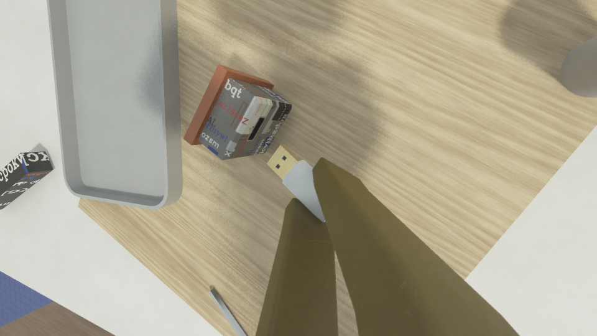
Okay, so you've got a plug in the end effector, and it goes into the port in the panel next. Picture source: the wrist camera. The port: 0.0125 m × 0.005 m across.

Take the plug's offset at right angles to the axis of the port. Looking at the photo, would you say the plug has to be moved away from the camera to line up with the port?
No
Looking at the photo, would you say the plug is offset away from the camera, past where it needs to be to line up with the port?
Yes
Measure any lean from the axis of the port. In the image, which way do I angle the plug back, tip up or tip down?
Tip down
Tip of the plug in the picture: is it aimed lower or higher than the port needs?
higher
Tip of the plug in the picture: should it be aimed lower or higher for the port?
lower
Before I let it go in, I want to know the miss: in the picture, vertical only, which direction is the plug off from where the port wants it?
Down
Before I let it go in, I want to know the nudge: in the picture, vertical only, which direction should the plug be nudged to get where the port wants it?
Up
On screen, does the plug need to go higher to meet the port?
Yes
